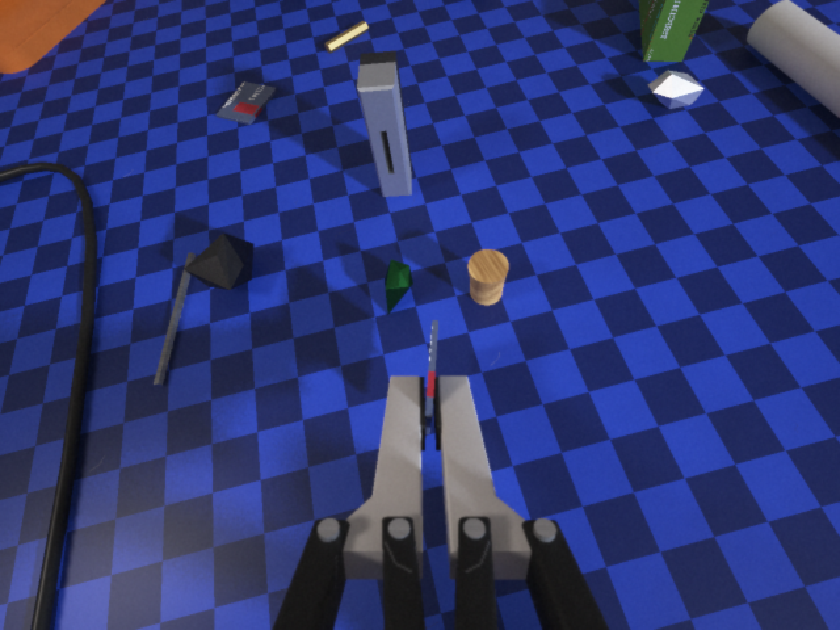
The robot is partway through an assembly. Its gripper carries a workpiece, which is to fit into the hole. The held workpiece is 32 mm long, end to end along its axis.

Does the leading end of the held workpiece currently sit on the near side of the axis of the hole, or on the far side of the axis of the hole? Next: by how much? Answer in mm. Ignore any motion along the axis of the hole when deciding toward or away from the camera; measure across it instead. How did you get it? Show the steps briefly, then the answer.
Leading end at [434, 334], hole at [387, 153]
Gap along the axis ≈ 89.8 mm
Pushed straight in, it lands at [431, 151]
Its miss has a component of 3.2 px to the near side
Scale that way ≈ 1.74 px/mm
Offset = 3.2 / 1.74 = 1.8 mm
Answer: Near side, 1.8 mm

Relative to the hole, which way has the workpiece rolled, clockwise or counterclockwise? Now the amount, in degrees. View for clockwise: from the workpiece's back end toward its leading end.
Clockwise, 6°

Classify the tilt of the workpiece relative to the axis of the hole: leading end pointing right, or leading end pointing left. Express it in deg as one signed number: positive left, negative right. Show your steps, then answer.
Leading end at [434, 334]
30 mm back along its center line: [428, 420]
If it were straight, that would be at [435, 420]
The difference has a component of 7.2 px left
At about 3.12 px/mm, that's 7.2 / 3.12 = 2.3 mm
Its back end leans asin(2.3 / 30) = 4° that way, so its leading end points right
Answer: -4
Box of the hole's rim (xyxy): [379, 130, 394, 174]
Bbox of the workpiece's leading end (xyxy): [430, 319, 438, 348]
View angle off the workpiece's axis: 66°
